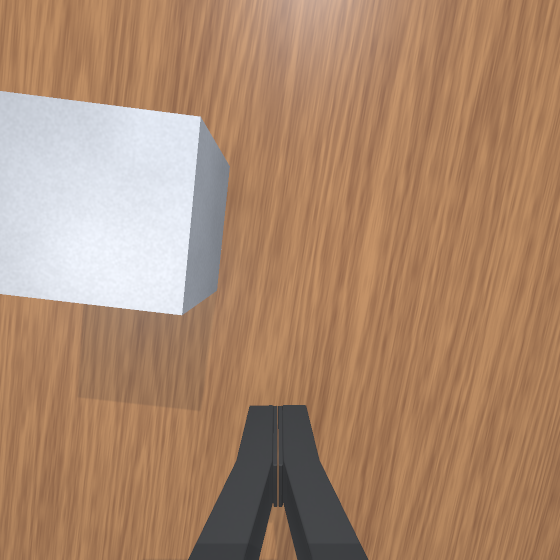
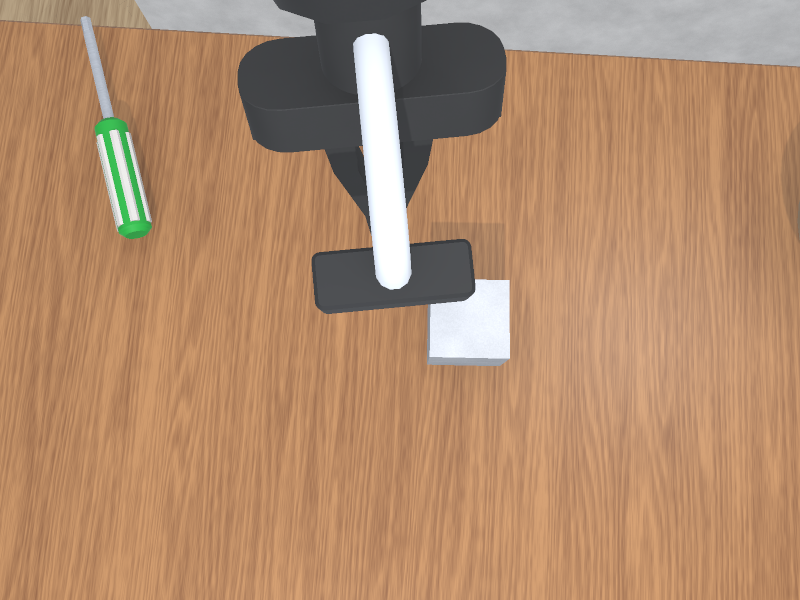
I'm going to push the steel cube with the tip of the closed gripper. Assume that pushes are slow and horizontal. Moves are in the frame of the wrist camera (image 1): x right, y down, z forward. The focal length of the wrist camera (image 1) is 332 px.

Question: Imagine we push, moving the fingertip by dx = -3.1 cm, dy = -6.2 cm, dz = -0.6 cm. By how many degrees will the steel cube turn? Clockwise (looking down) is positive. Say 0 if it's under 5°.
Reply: -14
